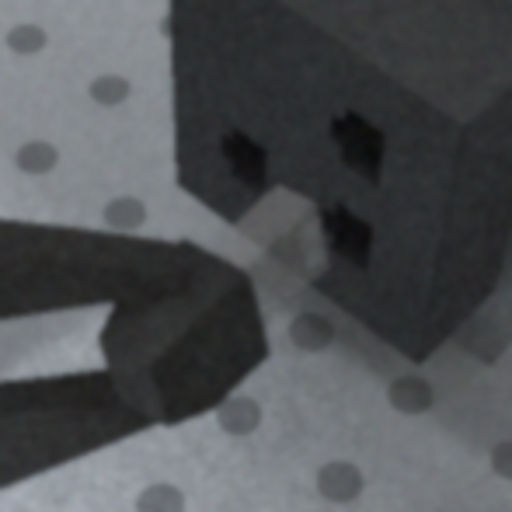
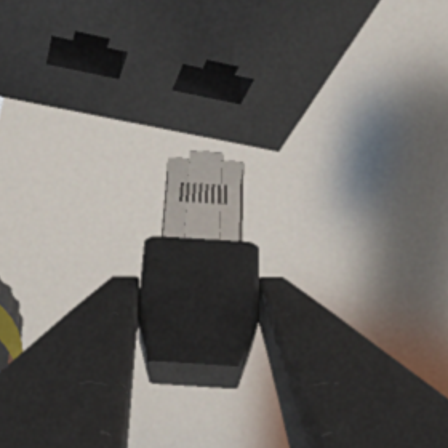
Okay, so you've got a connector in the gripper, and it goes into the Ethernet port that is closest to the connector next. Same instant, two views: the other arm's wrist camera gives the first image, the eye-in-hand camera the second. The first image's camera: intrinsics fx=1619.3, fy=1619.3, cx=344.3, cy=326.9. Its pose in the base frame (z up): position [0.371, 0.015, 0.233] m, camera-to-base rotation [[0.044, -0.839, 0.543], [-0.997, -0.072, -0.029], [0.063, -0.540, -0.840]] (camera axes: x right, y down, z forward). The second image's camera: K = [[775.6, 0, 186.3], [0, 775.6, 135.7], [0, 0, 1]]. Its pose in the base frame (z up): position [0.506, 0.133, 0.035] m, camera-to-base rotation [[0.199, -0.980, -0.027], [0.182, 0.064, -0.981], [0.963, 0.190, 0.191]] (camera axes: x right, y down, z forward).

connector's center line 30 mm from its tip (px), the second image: [195, 358]
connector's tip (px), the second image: [205, 170]
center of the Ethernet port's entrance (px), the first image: [362, 148]
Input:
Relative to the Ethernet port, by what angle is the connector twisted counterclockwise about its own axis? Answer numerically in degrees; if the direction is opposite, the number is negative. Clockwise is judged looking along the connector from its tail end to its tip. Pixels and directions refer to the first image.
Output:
14
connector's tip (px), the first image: [304, 224]
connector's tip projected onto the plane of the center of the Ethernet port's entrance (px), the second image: [207, 94]
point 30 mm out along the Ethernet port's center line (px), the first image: [211, 281]
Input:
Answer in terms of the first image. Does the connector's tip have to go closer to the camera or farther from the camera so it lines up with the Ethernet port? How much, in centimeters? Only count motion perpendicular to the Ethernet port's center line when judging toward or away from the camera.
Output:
farther, 0.1 cm
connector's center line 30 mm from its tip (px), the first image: [146, 371]
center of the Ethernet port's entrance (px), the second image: [212, 84]
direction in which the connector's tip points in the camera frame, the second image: [0.06, -0.82, 0.57]
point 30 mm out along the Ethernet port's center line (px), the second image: [207, 247]
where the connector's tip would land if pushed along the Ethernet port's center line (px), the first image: [377, 159]
